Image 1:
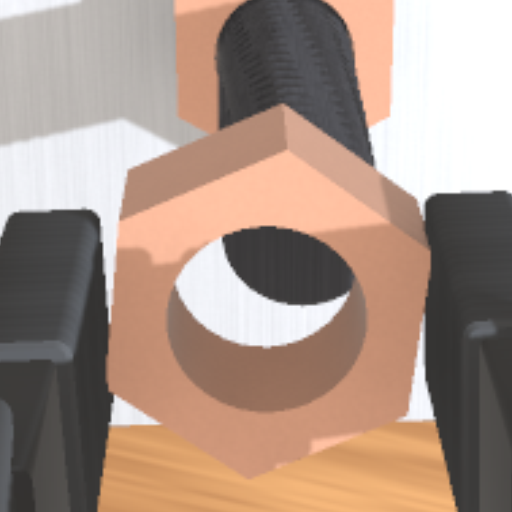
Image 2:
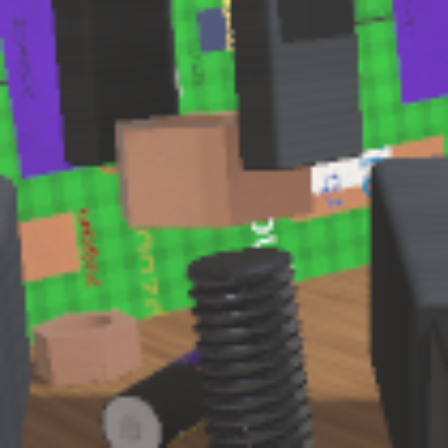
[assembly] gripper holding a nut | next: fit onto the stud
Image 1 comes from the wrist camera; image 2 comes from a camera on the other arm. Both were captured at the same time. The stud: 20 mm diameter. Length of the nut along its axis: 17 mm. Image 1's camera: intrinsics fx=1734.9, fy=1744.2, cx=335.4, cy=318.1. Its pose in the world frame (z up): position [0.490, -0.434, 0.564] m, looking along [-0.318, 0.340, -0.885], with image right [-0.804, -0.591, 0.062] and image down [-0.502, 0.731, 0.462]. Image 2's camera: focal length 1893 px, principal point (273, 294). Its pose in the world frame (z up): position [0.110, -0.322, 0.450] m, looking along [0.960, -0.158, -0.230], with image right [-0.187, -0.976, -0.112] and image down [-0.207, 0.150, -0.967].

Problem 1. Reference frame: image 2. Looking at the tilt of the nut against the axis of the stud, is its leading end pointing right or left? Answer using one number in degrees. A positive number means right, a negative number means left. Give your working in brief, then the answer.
Leading end at (215, 215)
10 mm back along its center line: (211, 158)
If it were straight, that would be at (209, 159)
The difference has a component of 2.9 px right
At about 5.66 px/mm, that's 2.9 / 5.66 = 0.5 mm
Its rear end leans asin(0.5 / 10) = 3° that way, so its leading end points left
So: -3

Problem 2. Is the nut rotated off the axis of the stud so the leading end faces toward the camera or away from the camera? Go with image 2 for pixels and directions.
toward

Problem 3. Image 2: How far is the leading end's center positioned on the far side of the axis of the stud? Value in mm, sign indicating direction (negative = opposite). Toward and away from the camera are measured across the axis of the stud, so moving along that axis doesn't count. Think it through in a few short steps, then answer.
Image 2: leading end at (215, 215), stud at (238, 259)
Image 1: leading end at (264, 261), stud at (304, 234)
Let g be the gap along the axis, d the offset away from image 2's camera, and s the offset to the right in image 2
s ≈ -3.1 mm
In image 2 it looks 8.4 mm out along the axis: 0.98 g + 0.21 d = 8.4
In image 1 it looks 2.6 mm out along the axis: 0.42 g - 0.69 d - 0.59 s = 2.6
Solving: g = 7.8 mm, d = 3.6 mm
So: 3.6
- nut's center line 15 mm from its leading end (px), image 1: (266, 313)
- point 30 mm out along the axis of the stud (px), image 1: (317, 358)
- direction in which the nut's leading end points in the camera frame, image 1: [-0.05, -0.39, 0.92]
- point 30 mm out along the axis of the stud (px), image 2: (218, 91)
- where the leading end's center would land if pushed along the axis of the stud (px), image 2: (220, 257)
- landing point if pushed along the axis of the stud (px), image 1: (262, 232)
